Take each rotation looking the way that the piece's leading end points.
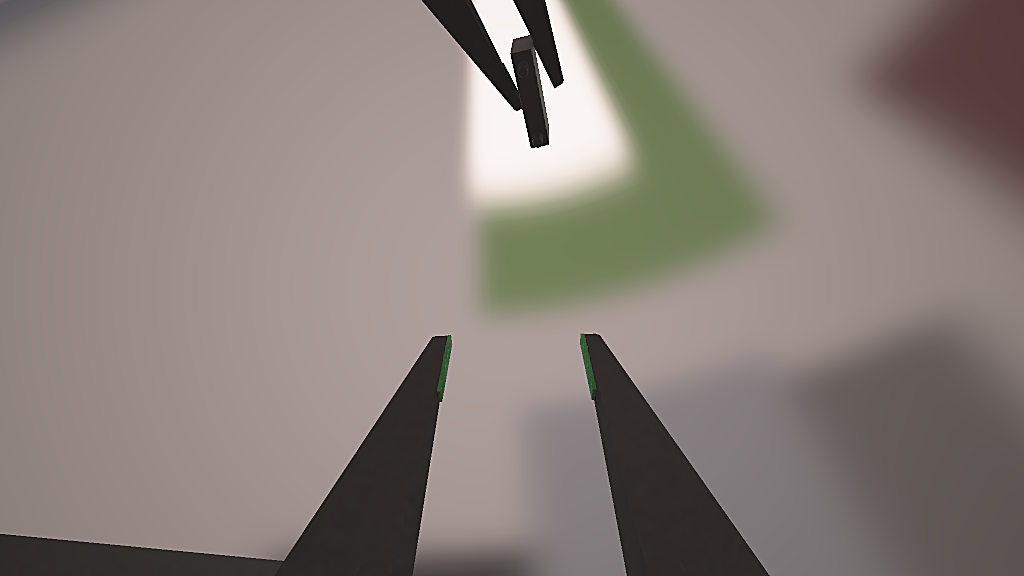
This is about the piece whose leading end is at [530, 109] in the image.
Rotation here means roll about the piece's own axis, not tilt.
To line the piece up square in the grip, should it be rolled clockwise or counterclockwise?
Clockwise
